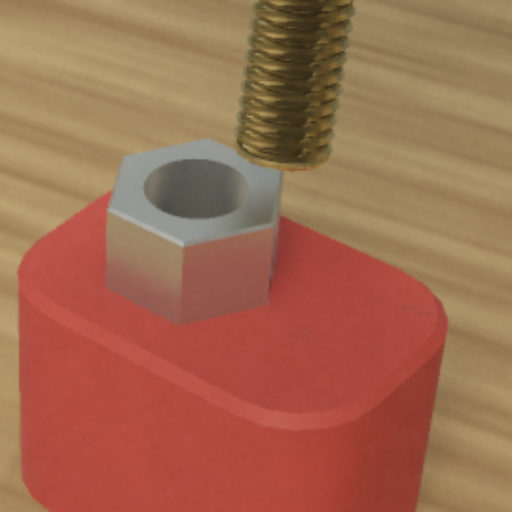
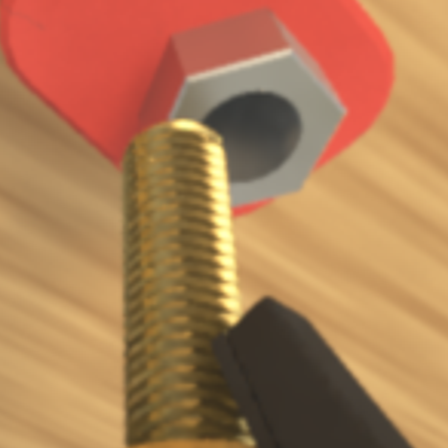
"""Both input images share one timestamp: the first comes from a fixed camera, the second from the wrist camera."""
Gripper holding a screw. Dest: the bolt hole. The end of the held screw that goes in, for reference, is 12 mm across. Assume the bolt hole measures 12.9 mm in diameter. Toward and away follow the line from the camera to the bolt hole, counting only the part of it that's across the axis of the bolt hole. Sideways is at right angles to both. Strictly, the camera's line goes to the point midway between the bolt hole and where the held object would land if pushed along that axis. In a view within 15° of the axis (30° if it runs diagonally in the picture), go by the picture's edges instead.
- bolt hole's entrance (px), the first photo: [196, 188]
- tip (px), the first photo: [281, 152]
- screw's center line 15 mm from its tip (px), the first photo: [299, 33]
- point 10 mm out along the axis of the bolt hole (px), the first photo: [200, 118]
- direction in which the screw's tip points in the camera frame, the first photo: [-0.04, 0.84, 0.54]
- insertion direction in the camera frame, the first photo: [0.05, 0.74, 0.67]
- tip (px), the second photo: [172, 157]
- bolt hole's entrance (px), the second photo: [246, 139]
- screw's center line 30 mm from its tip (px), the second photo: [184, 358]
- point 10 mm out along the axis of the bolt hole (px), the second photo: [265, 183]
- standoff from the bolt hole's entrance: 0.005 m
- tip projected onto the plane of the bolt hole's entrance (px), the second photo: [165, 135]
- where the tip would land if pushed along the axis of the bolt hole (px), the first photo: [277, 188]
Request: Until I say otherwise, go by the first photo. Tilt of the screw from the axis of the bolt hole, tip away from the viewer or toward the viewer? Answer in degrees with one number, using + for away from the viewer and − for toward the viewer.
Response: -10
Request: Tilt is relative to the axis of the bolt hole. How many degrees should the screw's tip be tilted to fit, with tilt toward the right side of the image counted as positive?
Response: 3°
